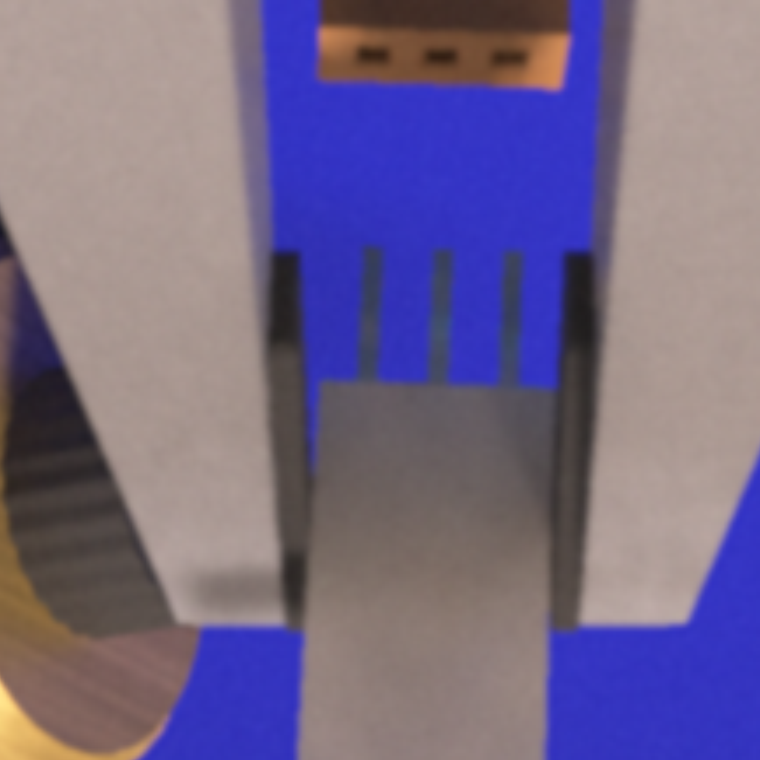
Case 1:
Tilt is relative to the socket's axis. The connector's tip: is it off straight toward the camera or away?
Away, by 2.9°.
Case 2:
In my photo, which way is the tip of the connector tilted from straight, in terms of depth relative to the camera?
Away from the camera
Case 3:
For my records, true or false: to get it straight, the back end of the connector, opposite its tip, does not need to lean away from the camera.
False
